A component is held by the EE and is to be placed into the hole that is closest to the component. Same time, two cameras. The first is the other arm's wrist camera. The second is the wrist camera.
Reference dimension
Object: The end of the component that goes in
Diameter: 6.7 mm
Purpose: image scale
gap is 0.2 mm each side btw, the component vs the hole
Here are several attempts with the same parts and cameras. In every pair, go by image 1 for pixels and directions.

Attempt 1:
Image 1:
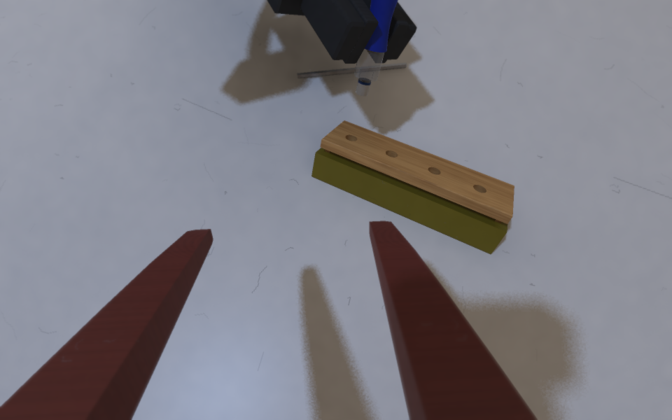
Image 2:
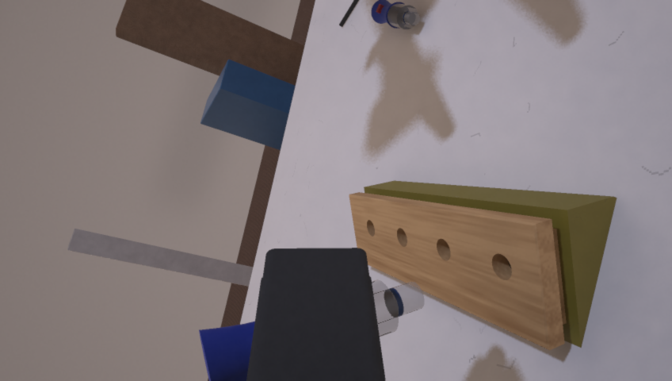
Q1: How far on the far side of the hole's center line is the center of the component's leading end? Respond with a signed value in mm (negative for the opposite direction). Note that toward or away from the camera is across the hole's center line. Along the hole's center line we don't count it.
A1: -0.1
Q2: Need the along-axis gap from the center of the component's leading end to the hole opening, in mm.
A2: 26.5

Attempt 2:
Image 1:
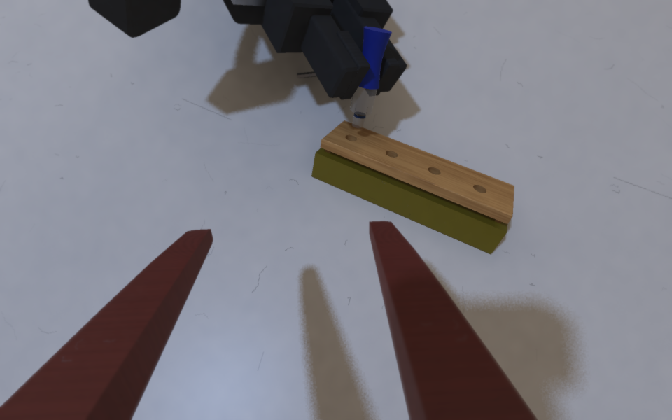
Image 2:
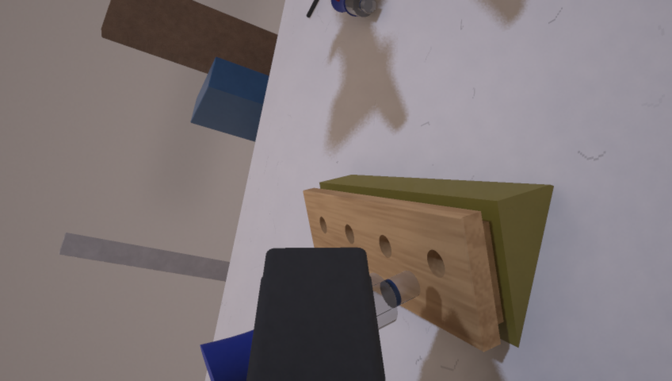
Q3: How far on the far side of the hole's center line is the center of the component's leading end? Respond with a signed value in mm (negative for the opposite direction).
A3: +2.6
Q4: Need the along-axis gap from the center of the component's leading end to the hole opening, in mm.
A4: 6.9

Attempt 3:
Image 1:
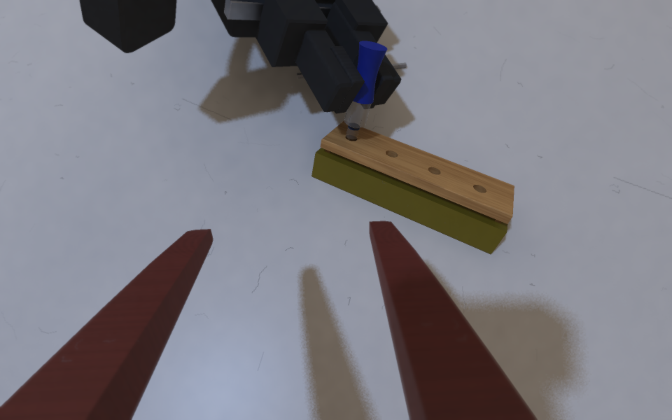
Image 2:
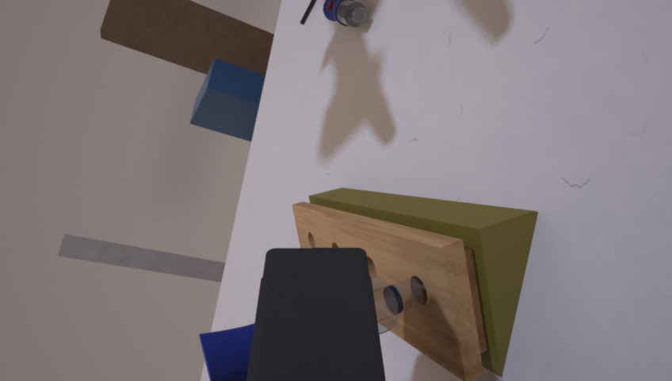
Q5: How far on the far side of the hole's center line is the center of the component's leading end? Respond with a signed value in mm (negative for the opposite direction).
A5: 0.0
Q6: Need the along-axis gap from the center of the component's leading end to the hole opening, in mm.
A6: 0.8

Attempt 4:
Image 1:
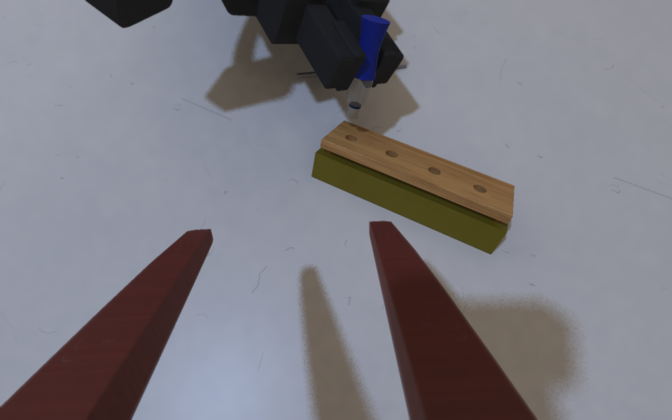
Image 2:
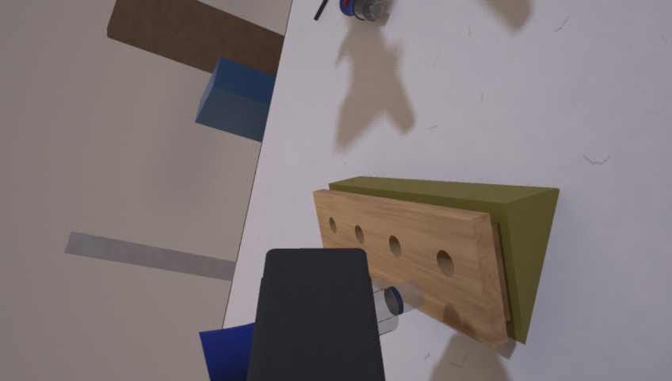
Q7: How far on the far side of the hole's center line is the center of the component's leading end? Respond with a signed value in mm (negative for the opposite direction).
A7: +4.1
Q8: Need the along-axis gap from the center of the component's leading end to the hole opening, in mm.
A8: 11.4

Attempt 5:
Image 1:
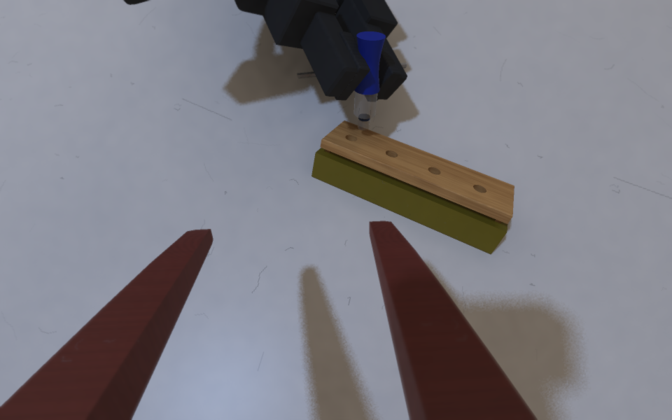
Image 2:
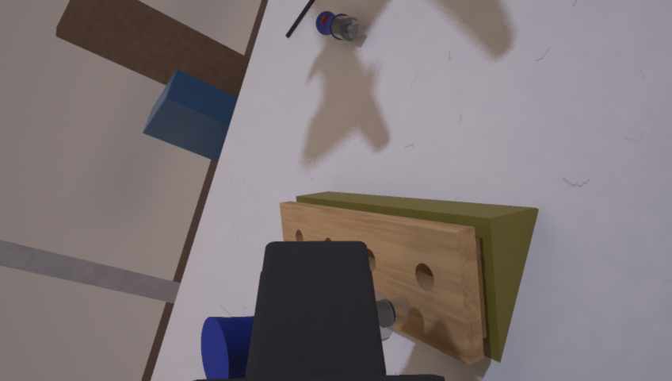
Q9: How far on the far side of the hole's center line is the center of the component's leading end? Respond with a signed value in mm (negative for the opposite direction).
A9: +6.5
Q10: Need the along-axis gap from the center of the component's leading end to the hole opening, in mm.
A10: 4.9

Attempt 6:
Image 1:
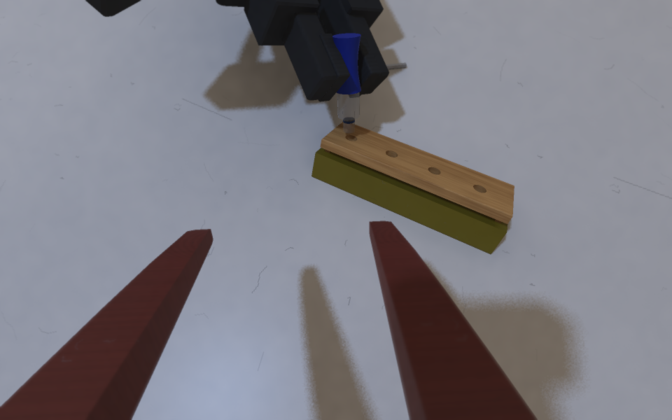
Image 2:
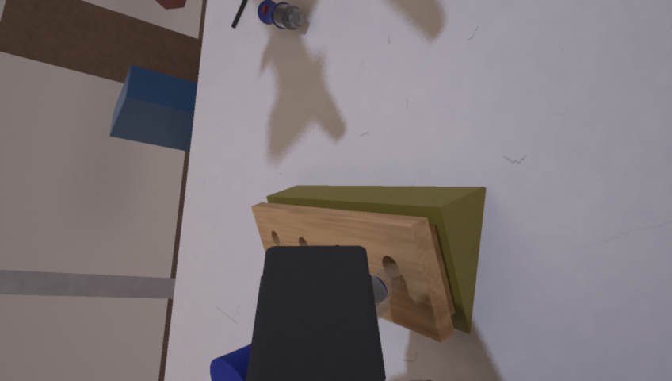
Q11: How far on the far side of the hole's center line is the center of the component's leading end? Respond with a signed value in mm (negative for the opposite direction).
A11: +2.0
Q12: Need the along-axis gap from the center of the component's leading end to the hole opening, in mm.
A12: 2.9
